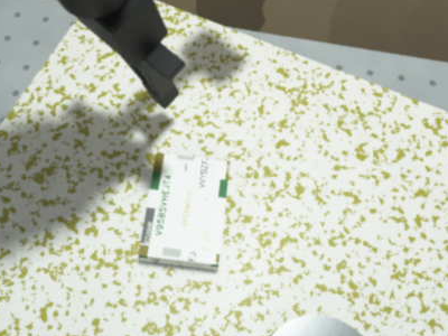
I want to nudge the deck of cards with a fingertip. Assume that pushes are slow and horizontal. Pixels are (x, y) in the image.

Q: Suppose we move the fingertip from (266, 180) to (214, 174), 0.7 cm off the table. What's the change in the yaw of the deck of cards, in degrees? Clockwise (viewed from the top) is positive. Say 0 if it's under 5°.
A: -21
